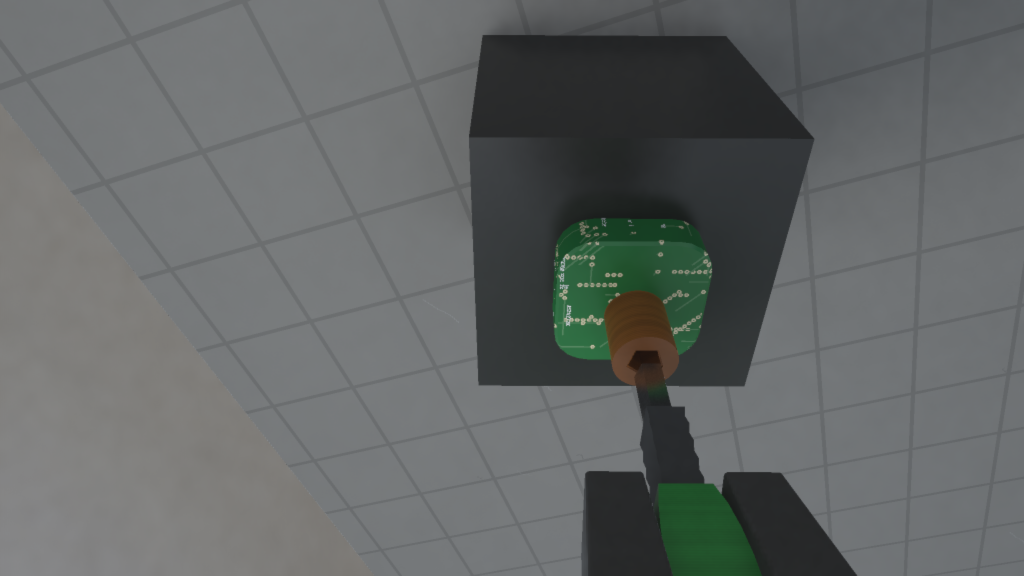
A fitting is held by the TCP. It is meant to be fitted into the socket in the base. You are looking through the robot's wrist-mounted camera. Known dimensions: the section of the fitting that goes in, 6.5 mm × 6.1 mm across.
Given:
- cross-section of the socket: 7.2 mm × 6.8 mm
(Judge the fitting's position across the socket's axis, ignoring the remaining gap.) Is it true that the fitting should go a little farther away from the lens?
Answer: No
